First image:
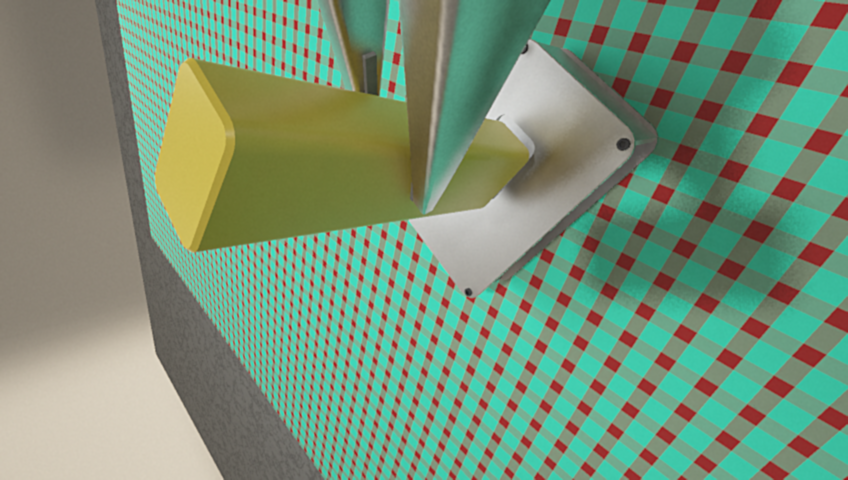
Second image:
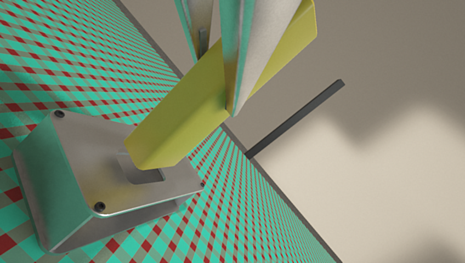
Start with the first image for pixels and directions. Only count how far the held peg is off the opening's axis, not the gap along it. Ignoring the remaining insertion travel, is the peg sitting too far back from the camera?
No.

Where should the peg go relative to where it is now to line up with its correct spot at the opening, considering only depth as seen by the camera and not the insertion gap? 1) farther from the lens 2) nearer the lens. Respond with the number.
1

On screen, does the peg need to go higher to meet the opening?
Yes

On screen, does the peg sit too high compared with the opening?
No

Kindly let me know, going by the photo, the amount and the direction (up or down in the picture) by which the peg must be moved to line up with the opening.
Up, 3.2 mm

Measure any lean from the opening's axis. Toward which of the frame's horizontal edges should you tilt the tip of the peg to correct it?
Toward the top edge

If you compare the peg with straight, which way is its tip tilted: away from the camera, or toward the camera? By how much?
Away from the camera, 5 degrees

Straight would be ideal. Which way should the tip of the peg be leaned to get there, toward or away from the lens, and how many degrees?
Toward the lens, 5°
